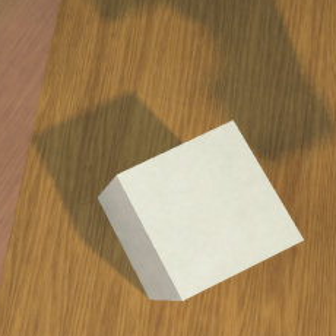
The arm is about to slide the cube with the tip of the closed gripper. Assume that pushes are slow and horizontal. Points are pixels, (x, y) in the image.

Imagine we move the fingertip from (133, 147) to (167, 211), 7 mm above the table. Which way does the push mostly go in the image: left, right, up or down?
down

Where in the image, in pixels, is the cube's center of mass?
(188, 216)

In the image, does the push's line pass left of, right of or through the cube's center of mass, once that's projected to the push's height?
Through it

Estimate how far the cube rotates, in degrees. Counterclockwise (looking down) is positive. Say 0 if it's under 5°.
0
